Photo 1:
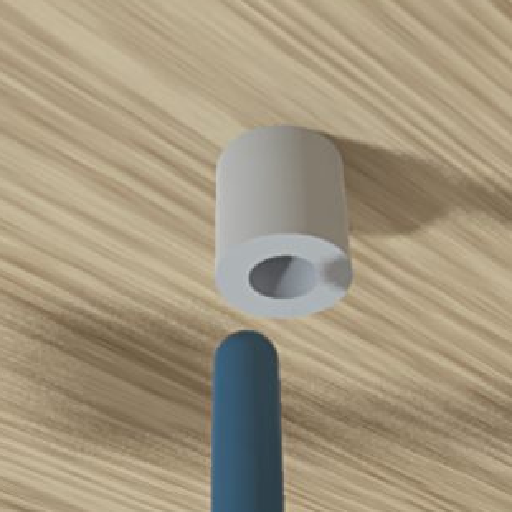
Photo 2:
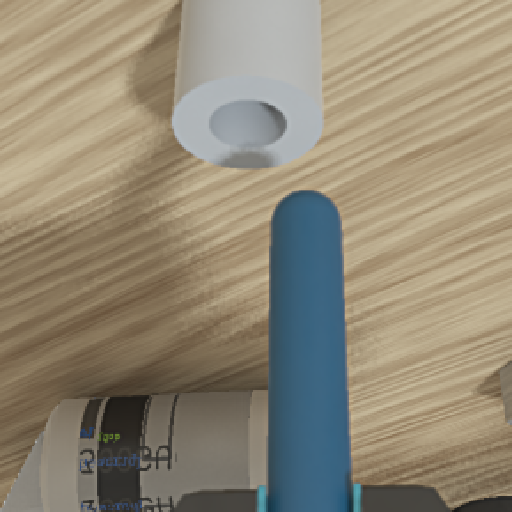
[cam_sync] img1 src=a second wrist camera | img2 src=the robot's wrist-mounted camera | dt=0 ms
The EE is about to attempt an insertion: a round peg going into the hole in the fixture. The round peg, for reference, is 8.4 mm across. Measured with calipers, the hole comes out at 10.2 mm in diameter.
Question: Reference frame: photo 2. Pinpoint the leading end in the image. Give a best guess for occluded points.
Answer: (305, 195)
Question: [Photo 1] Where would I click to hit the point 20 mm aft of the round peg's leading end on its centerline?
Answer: (247, 483)
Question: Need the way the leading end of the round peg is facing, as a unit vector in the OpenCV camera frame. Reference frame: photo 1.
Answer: [-0.03, -0.70, 0.71]
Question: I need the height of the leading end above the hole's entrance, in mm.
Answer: 14.2 mm
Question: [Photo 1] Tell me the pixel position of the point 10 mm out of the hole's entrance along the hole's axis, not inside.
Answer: (286, 337)
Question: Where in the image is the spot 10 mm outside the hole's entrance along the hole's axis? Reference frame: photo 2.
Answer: (245, 188)
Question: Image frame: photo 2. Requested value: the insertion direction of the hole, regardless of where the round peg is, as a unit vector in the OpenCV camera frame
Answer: [-0.03, -0.70, 0.71]
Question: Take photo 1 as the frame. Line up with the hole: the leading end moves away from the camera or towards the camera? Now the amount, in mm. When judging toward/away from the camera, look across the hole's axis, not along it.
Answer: Away, 6.7 mm
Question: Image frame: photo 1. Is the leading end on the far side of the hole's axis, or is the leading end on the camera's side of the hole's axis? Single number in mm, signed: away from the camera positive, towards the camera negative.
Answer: -6.7
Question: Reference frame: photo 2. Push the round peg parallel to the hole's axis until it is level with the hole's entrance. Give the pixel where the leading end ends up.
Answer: (304, 102)
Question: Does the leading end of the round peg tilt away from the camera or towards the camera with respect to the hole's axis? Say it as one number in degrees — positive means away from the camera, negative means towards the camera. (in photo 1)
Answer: 0
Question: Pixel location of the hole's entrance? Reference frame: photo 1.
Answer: (284, 277)
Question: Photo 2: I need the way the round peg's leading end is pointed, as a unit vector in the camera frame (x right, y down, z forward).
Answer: [-0.03, -0.70, 0.71]
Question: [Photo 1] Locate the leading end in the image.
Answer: (246, 335)
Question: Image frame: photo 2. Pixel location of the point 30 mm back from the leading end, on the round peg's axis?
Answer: (308, 447)
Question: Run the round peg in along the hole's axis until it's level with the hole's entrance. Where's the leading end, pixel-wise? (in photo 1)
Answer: (245, 249)
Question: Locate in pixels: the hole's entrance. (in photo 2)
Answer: (248, 124)
